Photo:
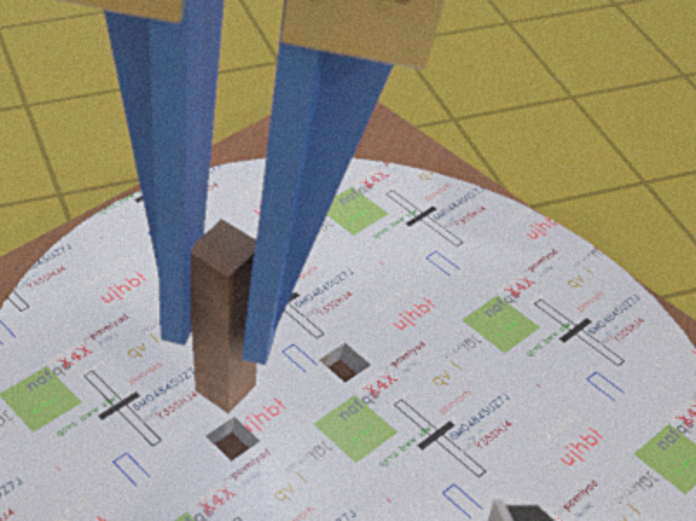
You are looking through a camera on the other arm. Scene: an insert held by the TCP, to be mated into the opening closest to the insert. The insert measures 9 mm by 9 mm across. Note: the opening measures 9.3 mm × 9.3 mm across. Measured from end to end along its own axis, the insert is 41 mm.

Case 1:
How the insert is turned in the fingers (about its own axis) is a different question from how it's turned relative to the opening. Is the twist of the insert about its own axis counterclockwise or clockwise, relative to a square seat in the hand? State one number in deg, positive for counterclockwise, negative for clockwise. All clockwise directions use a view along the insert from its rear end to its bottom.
-24

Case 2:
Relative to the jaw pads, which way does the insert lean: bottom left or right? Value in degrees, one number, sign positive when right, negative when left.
3

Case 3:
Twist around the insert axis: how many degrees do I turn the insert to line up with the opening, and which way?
9°, clockwise

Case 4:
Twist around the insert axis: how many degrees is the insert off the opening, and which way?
9°, counterclockwise

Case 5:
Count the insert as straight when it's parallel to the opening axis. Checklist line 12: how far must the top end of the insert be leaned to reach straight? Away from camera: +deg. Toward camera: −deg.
5°

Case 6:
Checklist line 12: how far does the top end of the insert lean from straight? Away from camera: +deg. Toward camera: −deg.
-5°

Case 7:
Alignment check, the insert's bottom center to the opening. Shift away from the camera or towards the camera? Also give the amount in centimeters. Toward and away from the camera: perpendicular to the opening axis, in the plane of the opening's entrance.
Away, 0.32 cm

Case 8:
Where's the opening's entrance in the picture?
(232,438)

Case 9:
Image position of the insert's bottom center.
(225,388)

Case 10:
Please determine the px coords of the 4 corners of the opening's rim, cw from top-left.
(204,435), (234,415), (261,441), (231,461)

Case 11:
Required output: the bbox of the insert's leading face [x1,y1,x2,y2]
[195, 363, 256, 414]

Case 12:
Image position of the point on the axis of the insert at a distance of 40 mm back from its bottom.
(224,251)

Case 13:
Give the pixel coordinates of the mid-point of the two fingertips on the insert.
(218,342)

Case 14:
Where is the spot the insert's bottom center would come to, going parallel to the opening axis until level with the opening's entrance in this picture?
(217,447)
